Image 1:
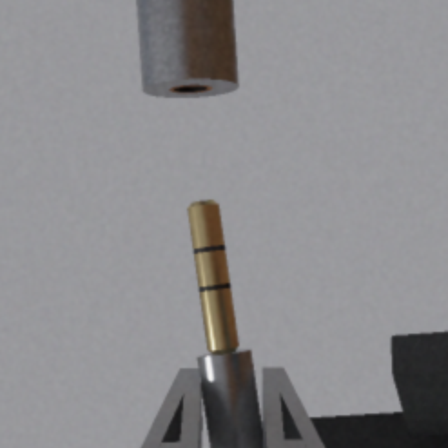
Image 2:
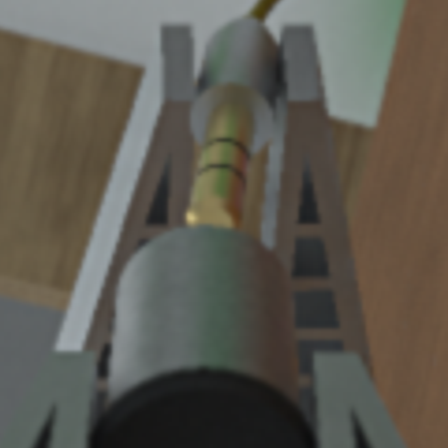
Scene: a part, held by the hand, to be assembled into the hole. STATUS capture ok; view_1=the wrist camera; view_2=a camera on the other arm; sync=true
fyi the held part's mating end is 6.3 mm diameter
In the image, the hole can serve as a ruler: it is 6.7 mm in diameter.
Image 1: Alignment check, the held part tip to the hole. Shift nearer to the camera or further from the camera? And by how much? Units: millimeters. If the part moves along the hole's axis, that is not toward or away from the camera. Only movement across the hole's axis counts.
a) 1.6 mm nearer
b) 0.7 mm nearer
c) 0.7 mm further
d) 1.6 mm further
d
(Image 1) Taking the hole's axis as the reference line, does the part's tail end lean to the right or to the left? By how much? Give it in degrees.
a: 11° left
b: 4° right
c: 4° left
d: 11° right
b
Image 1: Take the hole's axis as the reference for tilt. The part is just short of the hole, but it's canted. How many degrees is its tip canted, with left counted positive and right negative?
+4°
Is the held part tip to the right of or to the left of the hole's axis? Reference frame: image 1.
right
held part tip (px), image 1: (202, 201)
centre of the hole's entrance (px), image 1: (190, 89)
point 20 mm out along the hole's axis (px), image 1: (197, 190)
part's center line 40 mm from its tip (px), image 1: (231, 403)
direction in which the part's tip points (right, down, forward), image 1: [-0.14, -0.99, -0.03]
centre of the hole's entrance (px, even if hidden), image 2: (205, 303)
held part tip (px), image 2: (213, 224)
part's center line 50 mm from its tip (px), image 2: (242, 63)
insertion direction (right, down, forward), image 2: [0.07, 0.45, -0.89]
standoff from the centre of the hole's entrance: 22.3 mm
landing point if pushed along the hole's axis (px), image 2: (213, 316)
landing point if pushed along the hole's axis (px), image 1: (194, 87)
